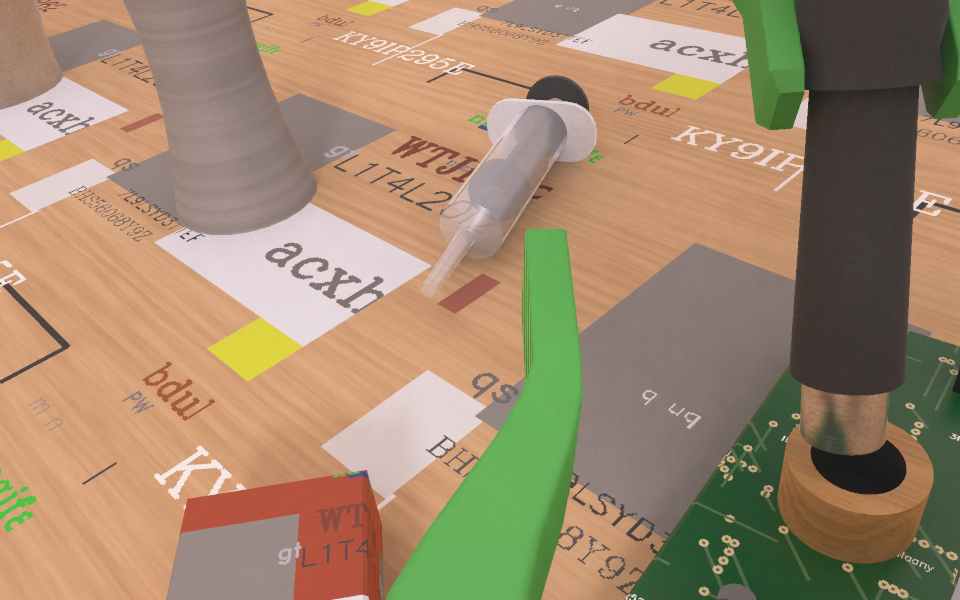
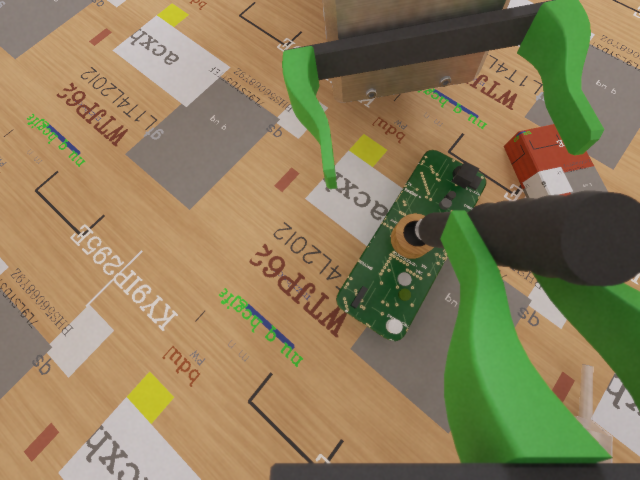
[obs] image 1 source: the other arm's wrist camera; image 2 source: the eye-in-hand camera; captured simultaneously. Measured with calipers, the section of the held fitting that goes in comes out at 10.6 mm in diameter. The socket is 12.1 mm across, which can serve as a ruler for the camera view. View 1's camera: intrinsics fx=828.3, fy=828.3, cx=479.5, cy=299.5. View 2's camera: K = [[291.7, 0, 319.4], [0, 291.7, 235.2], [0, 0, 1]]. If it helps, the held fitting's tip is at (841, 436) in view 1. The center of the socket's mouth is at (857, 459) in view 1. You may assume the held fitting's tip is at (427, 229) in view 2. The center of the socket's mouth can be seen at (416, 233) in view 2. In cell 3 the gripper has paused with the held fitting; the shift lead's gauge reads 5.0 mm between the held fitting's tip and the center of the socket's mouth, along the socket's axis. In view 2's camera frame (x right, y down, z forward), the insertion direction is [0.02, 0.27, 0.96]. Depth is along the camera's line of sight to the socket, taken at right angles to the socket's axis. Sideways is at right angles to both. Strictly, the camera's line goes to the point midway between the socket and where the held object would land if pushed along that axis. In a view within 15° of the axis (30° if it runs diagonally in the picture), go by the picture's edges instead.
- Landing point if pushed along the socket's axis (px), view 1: (836, 461)
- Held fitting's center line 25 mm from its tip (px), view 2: (454, 230)
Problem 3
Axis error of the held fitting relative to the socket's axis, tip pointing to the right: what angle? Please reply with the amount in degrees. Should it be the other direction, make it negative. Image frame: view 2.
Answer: -1
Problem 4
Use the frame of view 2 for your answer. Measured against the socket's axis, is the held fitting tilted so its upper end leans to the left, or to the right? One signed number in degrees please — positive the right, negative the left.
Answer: +1
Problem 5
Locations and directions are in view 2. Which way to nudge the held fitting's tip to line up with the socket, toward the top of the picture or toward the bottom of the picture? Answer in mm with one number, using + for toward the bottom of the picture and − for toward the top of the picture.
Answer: +0.3
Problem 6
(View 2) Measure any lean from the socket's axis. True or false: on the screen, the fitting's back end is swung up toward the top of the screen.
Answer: False
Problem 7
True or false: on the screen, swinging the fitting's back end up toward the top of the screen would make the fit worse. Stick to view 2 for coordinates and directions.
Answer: False
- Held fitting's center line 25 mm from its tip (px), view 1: (852, 256)
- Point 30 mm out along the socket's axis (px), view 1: (901, 282)
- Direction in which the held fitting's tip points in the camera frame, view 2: [0.00, -0.04, 1.00]
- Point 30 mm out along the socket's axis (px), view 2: (443, 208)
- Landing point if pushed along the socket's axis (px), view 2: (423, 232)
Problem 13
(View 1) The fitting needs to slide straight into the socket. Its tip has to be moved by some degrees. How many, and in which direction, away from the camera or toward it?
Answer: 17 degrees, away from the camera.
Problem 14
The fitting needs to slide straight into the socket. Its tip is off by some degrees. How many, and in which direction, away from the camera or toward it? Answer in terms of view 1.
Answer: 17 degrees, toward the camera.
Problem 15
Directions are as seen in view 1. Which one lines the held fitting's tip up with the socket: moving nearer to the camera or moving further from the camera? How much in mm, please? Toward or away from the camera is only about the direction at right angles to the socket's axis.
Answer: 1.4 mm further
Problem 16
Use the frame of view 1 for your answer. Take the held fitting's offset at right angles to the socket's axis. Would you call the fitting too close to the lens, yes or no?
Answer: Yes
